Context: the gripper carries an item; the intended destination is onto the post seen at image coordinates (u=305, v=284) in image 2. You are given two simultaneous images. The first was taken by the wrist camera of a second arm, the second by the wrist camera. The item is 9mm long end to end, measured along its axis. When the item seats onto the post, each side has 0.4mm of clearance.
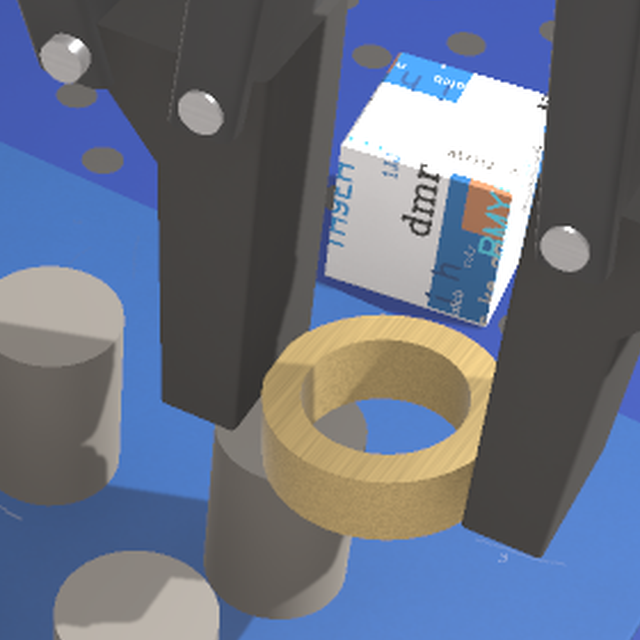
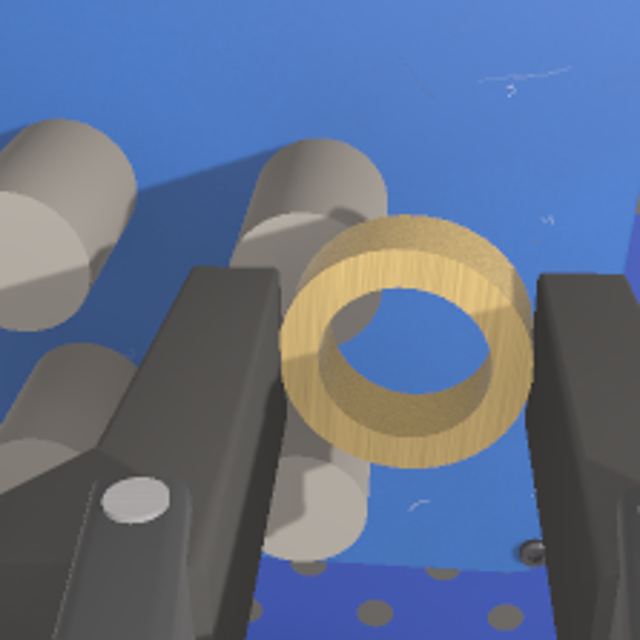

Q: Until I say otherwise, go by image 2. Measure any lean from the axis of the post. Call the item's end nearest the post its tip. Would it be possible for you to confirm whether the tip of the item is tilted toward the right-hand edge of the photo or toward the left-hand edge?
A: It is tilted toward the right-hand edge.

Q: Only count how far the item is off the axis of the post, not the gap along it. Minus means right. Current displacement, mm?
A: -12.6 mm

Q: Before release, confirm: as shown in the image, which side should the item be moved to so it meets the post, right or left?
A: Left

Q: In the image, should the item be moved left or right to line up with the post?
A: Left

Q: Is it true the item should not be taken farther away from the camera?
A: Yes

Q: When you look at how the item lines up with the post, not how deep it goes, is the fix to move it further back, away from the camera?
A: No
